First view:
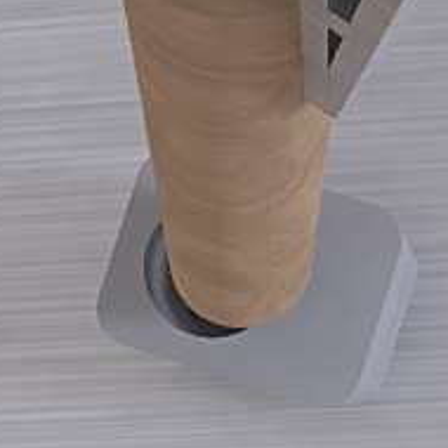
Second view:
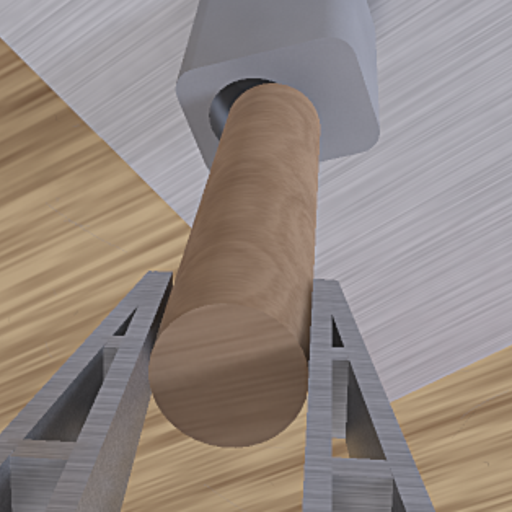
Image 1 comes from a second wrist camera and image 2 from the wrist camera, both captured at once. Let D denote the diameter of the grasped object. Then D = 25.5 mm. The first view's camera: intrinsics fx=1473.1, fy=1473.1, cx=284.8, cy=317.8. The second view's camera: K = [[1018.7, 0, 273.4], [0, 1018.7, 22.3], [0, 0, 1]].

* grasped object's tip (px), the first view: (240, 259)
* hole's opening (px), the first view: (213, 266)
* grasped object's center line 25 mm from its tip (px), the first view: (240, 212)
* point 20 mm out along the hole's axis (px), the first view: (191, 256)
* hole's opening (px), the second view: (256, 118)
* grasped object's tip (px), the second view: (273, 128)
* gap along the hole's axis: 11.1 mm
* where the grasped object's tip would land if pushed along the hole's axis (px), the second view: (275, 105)
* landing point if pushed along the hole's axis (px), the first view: (250, 264)
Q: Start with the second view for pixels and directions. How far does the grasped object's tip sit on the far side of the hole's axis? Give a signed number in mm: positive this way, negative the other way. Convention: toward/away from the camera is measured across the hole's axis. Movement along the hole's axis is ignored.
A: -5.0
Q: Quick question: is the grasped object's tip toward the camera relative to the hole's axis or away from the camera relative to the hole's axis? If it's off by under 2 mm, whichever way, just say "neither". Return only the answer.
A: toward
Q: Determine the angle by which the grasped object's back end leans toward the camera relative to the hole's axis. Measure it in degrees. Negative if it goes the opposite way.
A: 15.2
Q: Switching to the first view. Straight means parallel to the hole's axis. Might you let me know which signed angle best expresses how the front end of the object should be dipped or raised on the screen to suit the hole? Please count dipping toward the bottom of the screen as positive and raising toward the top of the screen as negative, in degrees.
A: -12.2°
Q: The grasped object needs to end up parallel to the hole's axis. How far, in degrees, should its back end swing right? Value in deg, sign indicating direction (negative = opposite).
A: -9.0
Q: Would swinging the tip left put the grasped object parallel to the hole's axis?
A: no
